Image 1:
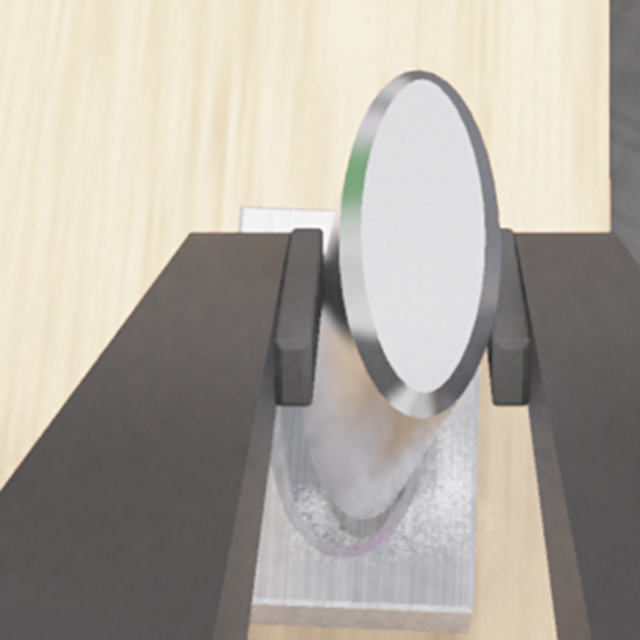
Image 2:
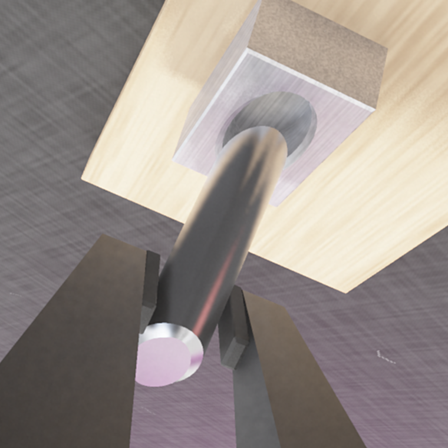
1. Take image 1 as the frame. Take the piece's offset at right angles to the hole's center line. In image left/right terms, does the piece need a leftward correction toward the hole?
Yes

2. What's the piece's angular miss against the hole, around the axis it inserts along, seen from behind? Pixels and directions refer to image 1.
2.5 degrees counterclockwise

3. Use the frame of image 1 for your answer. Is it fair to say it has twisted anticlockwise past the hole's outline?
Yes

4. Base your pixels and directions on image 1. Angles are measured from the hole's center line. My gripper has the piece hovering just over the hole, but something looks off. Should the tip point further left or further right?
Further right.

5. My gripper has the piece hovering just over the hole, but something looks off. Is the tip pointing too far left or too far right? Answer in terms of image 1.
Too far left.
